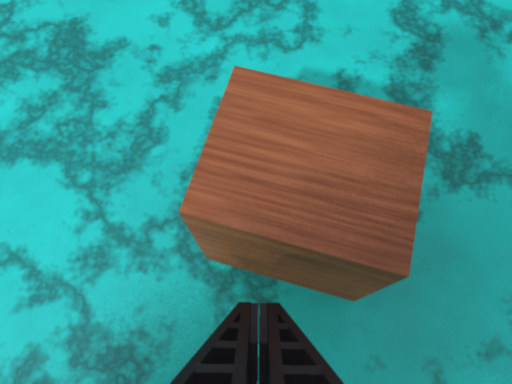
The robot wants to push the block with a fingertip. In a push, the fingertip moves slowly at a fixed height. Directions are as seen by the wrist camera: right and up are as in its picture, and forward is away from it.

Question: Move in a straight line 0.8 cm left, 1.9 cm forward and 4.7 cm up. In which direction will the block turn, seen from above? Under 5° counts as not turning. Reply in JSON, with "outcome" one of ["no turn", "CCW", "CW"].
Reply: {"outcome": "CW"}

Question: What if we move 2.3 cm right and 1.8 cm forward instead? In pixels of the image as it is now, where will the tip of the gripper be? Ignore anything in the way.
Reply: (323, 308)

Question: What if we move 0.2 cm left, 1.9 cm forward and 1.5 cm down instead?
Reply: (253, 351)

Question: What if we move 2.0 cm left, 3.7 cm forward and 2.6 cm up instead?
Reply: (207, 229)

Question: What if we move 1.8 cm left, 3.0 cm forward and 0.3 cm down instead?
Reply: (210, 307)

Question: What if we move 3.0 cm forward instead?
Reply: (258, 299)

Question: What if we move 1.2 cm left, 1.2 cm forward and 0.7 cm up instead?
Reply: (221, 293)

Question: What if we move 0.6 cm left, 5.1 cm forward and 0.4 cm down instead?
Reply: (244, 295)
